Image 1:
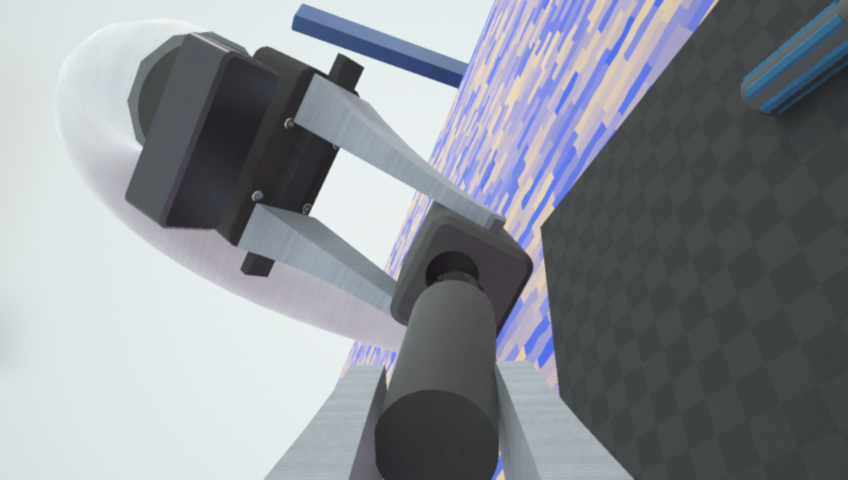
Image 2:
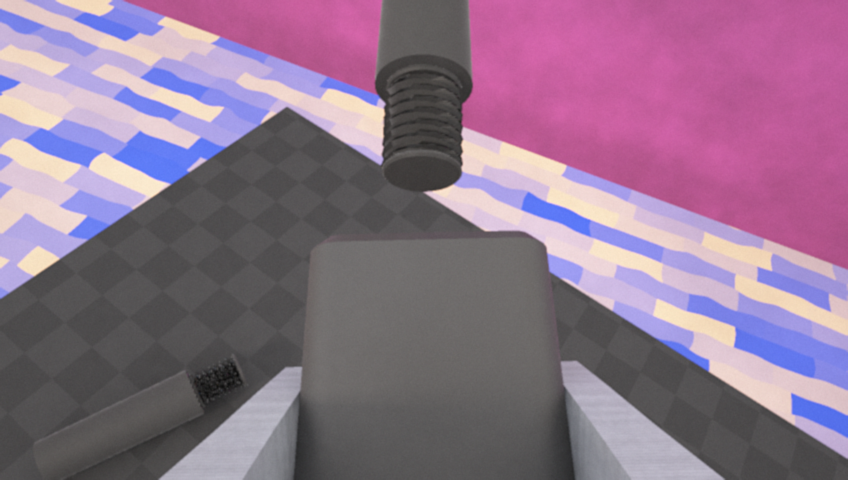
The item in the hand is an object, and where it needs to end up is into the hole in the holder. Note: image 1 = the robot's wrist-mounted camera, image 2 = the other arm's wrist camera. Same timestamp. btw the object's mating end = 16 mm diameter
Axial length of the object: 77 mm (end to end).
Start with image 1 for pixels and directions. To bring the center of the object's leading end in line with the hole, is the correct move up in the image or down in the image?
Up
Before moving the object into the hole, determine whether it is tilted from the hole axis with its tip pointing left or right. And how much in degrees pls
4° right
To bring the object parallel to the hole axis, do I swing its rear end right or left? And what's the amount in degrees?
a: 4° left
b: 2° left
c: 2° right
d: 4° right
d
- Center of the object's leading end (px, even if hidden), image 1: (456, 298)
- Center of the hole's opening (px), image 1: (452, 277)
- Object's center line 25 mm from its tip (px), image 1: (452, 327)
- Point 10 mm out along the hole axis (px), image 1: (453, 285)
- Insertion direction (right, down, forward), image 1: [0.02, -0.16, 0.99]
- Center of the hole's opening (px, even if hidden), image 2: (415, 259)
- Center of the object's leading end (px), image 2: (422, 175)
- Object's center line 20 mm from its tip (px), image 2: (423, 87)
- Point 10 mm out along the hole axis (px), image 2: (414, 209)
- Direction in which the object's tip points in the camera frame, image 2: [-0.02, 0.93, -0.36]
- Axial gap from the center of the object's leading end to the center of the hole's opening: 18.1 mm
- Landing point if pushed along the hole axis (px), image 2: (423, 262)
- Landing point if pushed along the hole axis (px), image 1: (454, 283)
